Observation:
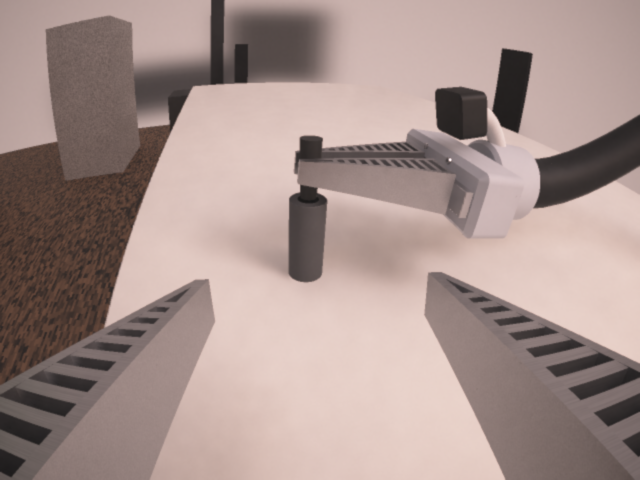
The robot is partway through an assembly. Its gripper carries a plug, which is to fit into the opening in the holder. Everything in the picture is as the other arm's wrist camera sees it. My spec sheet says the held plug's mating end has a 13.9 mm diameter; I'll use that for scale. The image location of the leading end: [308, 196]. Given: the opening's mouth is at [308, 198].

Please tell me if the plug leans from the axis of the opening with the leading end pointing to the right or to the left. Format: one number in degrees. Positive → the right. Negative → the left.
0

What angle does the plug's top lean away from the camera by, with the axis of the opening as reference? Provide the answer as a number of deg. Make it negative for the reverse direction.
0

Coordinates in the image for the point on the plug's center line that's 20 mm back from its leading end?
[309, 169]

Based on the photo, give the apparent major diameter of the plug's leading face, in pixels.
16 px

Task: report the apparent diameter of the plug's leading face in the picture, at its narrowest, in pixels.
7 px

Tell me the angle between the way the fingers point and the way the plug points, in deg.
93 degrees

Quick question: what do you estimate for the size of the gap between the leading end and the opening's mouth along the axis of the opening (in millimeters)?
2 mm

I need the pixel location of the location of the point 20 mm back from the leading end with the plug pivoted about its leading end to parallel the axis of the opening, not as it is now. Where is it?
[309, 169]

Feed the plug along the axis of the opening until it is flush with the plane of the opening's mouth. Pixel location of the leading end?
[308, 198]
